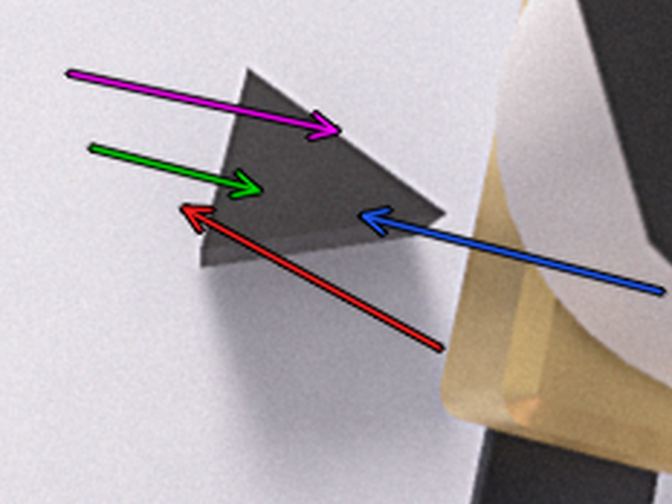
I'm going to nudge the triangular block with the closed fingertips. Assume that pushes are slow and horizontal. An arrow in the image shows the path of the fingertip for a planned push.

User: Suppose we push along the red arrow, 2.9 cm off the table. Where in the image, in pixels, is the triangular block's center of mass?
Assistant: (291, 190)

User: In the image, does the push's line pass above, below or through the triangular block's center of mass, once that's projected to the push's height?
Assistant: Below it

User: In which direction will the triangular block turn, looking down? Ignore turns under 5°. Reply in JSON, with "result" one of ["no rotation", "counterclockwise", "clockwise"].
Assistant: {"result": "clockwise"}
